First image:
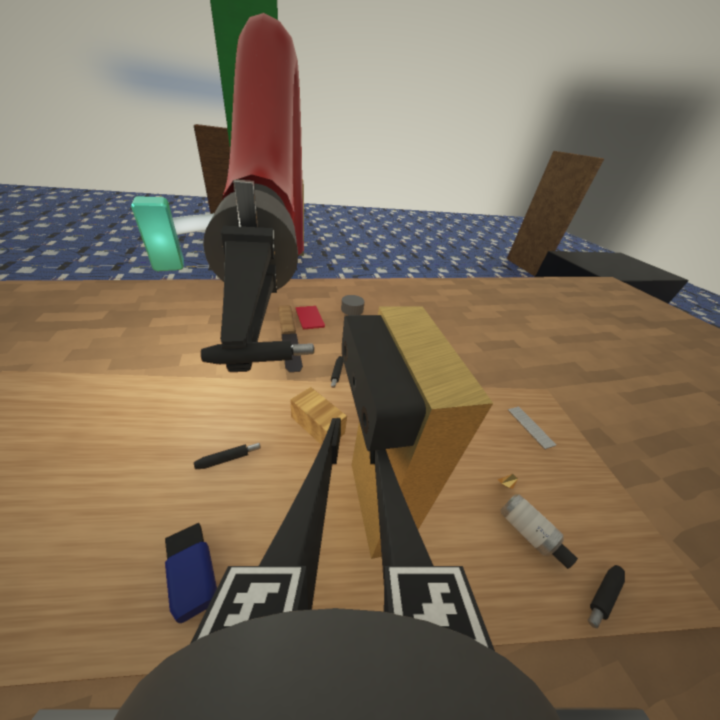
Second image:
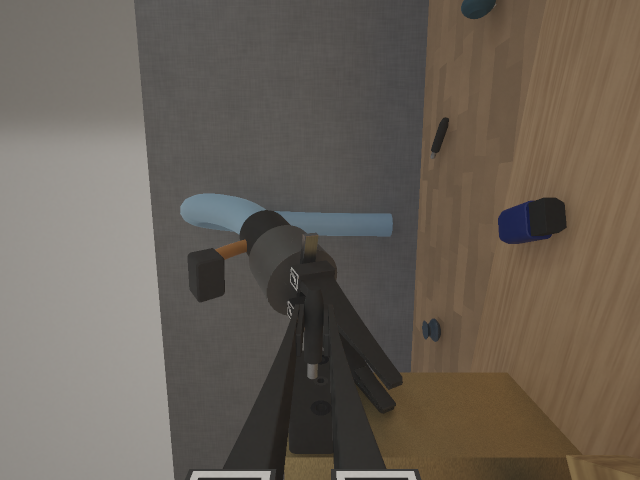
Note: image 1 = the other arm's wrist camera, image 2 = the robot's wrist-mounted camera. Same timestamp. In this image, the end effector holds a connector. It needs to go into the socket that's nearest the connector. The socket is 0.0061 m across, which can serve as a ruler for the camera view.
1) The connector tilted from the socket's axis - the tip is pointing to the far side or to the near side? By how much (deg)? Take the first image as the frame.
1° to the near side
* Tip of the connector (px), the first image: [314, 348]
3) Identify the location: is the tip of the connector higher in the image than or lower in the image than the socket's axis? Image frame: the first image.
Higher
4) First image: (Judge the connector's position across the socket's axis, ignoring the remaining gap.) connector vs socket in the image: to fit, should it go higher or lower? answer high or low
low
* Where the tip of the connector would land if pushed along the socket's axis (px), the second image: [312, 404]
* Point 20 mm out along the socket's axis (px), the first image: [307, 352]
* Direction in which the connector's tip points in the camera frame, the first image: [0.97, -0.07, 0.22]
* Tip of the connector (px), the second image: [312, 377]
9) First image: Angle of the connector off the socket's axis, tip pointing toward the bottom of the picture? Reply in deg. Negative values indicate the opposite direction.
-1
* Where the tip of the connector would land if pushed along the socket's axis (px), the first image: [347, 347]
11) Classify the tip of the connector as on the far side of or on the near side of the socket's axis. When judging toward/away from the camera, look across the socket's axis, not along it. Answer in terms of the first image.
Near side
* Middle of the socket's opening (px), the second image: [321, 407]
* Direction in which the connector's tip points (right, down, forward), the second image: [-0.02, 0.98, 0.22]
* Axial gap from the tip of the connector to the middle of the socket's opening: 17 mm
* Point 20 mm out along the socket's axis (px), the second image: [321, 375]
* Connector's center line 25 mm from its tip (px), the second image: [313, 335]
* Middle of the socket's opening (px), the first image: [345, 351]
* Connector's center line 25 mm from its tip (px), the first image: [261, 351]
